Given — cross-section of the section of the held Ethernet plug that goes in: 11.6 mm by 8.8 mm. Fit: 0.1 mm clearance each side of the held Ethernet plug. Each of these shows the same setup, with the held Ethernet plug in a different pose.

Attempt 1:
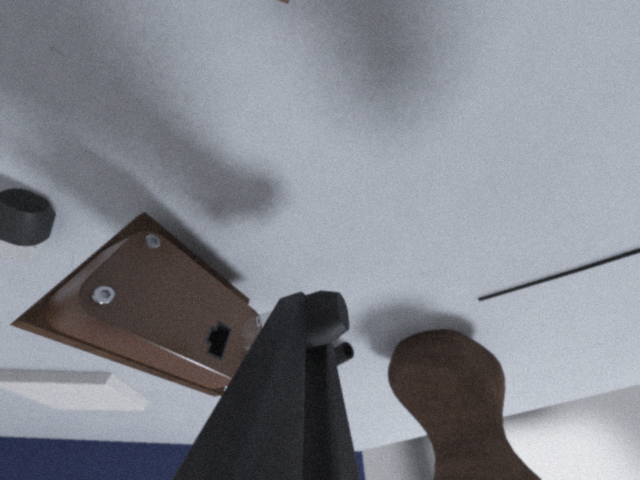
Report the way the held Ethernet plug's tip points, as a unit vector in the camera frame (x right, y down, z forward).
[-0.90, 0.35, 0.27]

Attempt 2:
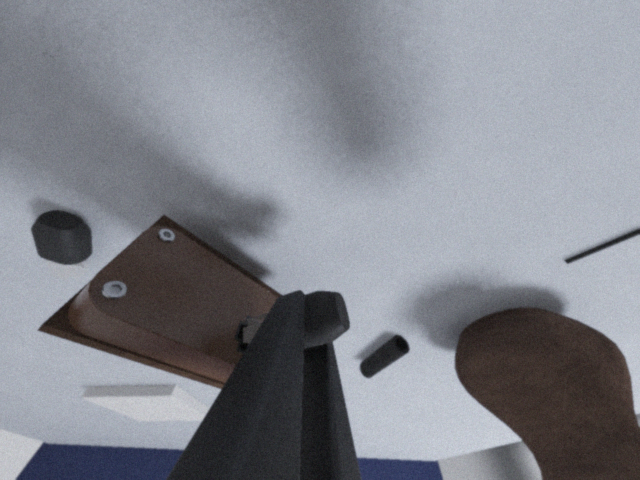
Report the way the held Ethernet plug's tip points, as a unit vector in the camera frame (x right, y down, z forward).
[-0.89, 0.36, 0.30]

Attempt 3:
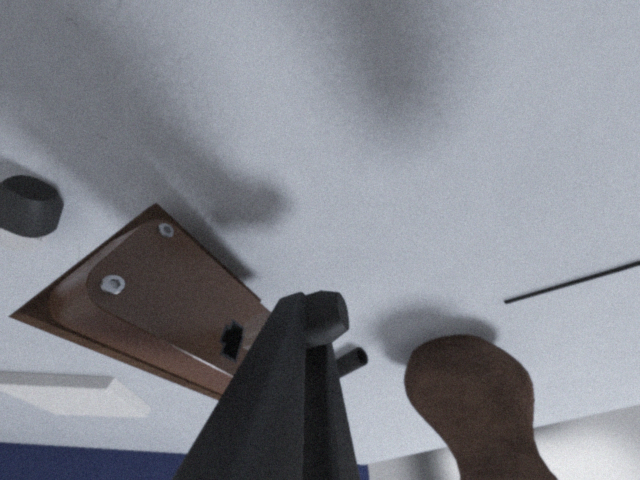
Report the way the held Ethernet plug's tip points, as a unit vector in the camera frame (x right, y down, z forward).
[-0.90, 0.35, 0.27]

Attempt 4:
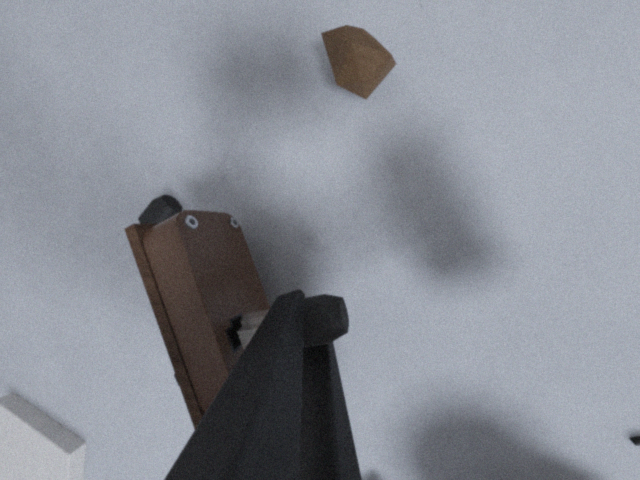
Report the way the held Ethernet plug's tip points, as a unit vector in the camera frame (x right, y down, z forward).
[-0.94, 0.25, 0.22]

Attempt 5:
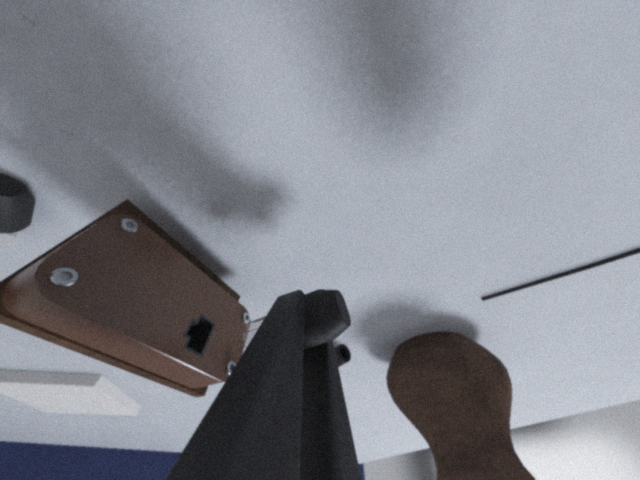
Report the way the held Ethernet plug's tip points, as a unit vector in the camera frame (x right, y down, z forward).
[-0.88, 0.40, 0.25]

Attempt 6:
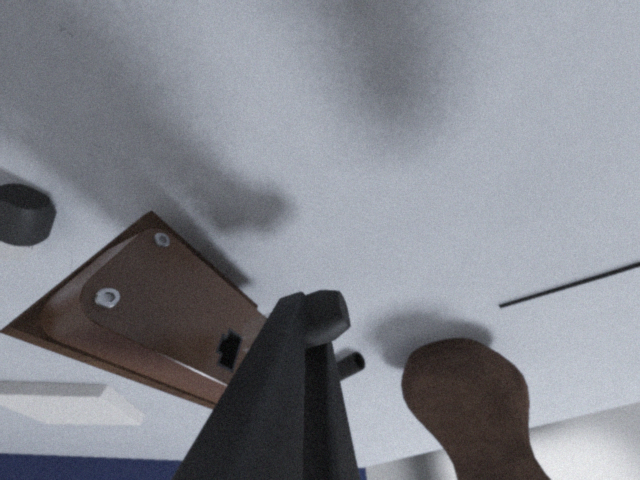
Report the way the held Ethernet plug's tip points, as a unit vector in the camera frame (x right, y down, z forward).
[-0.91, 0.36, 0.21]
